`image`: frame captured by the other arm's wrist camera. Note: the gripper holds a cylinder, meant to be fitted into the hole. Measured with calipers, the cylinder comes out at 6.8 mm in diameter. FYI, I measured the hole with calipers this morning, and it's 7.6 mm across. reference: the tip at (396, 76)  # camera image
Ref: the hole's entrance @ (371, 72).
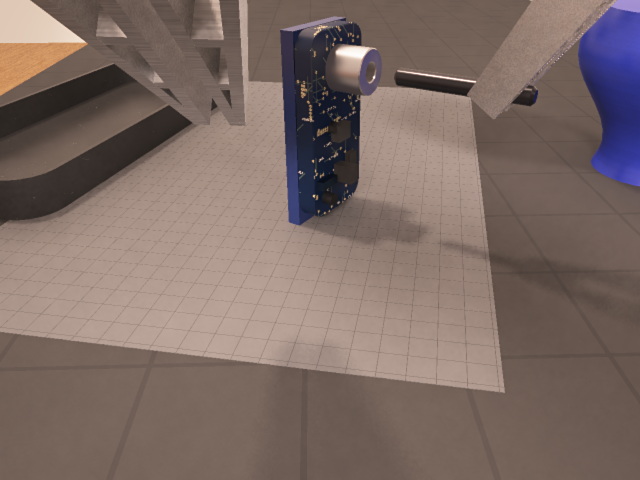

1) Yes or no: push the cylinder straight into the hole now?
Yes. It's lined up and straight, so guide it straight in.
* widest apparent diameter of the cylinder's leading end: 13 px
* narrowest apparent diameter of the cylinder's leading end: 5 px
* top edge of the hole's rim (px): (372, 62)
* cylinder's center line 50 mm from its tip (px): (528, 95)
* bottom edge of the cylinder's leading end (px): (395, 82)
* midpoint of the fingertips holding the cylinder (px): (488, 101)
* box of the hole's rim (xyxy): [366, 62, 375, 82]
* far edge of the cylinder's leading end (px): (399, 76)
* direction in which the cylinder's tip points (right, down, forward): [-0.84, -0.26, 0.48]
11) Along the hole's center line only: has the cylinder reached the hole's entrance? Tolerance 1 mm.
no
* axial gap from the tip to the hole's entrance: 11.5 mm
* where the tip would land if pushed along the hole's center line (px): (370, 72)
